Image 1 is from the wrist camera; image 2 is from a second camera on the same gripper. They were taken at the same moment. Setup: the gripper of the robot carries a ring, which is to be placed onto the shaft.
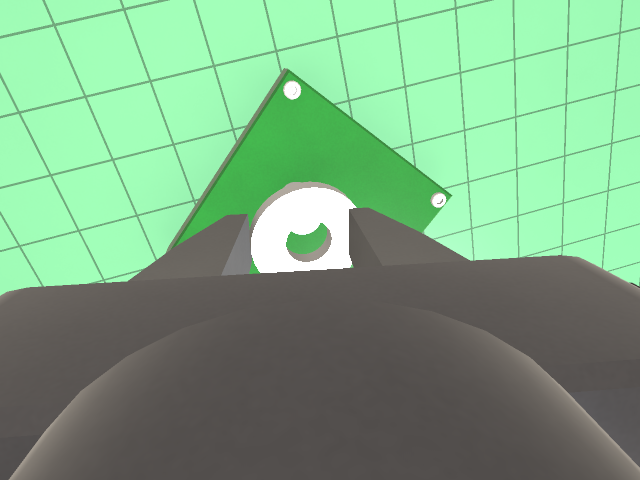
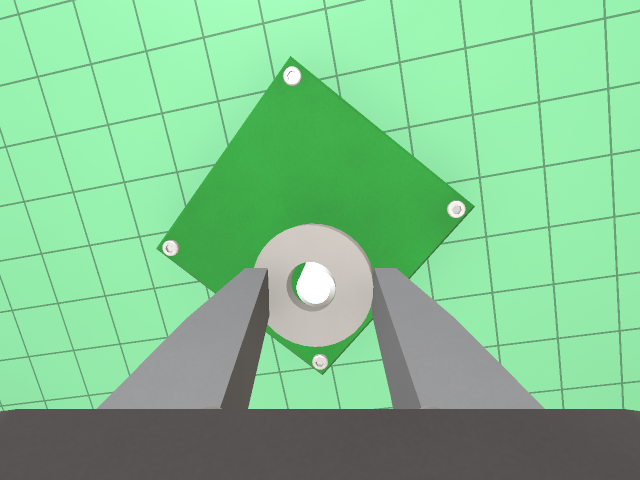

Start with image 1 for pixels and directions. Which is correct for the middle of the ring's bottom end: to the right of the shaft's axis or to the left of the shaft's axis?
Left
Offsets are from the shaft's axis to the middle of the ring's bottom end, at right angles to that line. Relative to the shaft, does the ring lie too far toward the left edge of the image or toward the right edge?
It lies too far toward the left edge.
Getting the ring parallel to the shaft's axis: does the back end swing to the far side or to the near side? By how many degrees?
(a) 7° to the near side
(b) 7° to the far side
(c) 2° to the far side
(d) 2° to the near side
a
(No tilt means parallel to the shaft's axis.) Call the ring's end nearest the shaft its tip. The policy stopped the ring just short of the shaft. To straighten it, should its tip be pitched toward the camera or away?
Its tip should be pitched away from the camera.
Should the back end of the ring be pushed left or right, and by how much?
Left, 4°
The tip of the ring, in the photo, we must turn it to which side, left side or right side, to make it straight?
right
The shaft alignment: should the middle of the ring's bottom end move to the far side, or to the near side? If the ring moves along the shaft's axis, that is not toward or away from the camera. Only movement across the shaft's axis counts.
Near side
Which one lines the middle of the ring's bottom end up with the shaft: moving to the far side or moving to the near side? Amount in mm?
Near side, 4.1 mm
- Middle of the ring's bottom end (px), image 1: x=305, y=234
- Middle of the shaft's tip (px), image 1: x=303, y=219
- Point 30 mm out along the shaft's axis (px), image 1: x=316, y=253
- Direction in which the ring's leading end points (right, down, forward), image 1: [-0.27, -0.46, 0.85]
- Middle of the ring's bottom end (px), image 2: x=314, y=282
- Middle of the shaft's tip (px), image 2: x=315, y=290
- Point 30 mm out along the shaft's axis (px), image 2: x=304, y=327
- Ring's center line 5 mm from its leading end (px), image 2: x=311, y=286
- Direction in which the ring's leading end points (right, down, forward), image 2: [0.20, -0.11, 0.97]
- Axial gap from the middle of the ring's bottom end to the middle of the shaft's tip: 4.3 mm
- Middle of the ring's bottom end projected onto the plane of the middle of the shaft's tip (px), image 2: x=315, y=278
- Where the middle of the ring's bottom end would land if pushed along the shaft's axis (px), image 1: x=303, y=230
